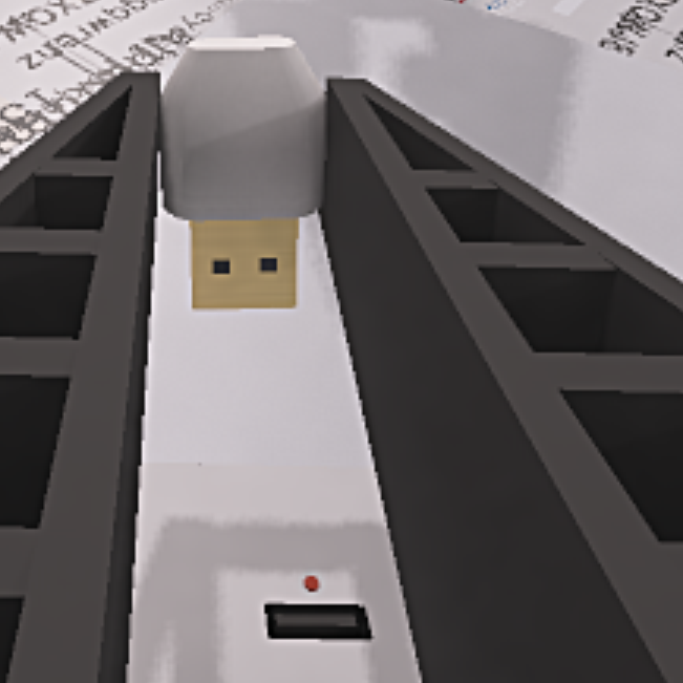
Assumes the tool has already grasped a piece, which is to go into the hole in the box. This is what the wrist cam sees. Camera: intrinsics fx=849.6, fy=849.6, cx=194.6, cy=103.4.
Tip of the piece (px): [243, 299]
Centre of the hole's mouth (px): [317, 621]
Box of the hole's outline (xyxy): [264, 603, 373, 640]
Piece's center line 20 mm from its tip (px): [242, 138]
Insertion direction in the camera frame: [-0.04, 0.95, 0.29]
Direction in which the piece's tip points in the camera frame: [0.03, 0.95, 0.32]
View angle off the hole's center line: 42.4°
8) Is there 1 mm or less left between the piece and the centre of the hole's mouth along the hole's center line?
No
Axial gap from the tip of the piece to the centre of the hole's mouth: 37.3 mm
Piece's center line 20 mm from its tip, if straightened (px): [253, 137]
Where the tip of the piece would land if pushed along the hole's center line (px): [227, 555]
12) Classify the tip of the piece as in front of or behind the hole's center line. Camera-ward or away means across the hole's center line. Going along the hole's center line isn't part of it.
Behind
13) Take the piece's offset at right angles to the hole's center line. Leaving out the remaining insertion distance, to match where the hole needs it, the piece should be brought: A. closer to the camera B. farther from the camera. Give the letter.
A
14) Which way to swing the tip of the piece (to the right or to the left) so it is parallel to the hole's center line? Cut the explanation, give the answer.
Left
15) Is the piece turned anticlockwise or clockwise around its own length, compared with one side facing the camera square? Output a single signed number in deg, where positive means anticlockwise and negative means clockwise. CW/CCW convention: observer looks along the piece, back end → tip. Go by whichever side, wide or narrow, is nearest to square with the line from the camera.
+3.4
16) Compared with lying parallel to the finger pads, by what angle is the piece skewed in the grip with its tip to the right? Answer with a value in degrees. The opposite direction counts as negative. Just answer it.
+3.7
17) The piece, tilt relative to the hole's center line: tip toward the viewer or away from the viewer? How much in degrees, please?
1.9° away
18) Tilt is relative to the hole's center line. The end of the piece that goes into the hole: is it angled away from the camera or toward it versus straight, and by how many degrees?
Away from the camera, 1.9°
